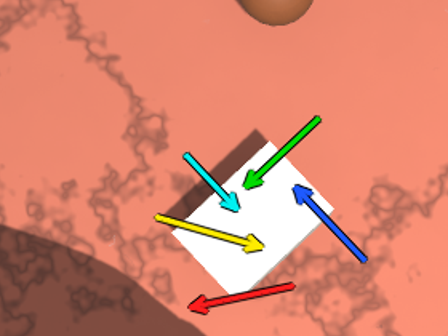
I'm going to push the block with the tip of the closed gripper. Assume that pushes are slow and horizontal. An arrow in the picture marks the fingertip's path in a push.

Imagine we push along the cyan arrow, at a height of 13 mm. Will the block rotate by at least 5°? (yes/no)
no
